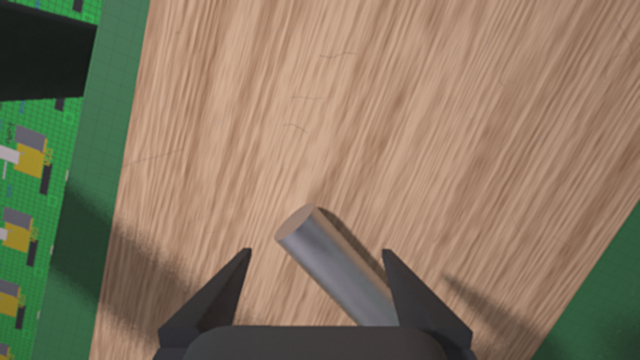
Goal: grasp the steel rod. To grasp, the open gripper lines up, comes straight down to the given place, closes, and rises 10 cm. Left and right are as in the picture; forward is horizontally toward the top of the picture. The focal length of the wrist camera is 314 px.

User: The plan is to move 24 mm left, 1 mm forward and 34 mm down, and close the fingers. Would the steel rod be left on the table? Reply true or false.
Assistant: true
